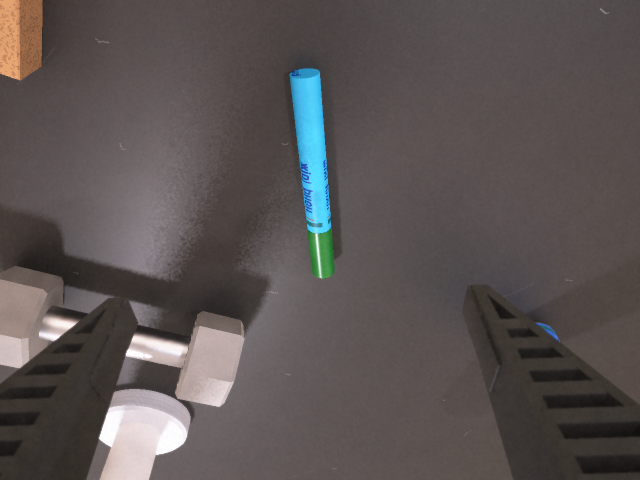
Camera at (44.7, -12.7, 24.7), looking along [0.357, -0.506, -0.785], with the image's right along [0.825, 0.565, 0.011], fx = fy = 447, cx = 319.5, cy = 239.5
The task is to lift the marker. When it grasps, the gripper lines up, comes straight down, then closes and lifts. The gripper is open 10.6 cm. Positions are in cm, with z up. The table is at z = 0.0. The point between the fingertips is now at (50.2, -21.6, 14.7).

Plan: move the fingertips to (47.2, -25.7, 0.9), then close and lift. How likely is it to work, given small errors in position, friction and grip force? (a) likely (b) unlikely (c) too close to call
b

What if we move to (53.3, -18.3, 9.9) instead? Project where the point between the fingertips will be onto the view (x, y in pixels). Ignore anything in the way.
(415, 196)

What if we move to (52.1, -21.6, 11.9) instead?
(342, 269)

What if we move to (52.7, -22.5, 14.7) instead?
(345, 347)

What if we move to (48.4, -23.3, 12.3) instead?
(234, 262)

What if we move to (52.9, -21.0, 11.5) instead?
(368, 261)

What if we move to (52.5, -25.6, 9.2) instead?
(297, 286)

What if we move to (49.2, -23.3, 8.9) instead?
(261, 219)

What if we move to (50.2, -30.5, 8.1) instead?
(211, 310)
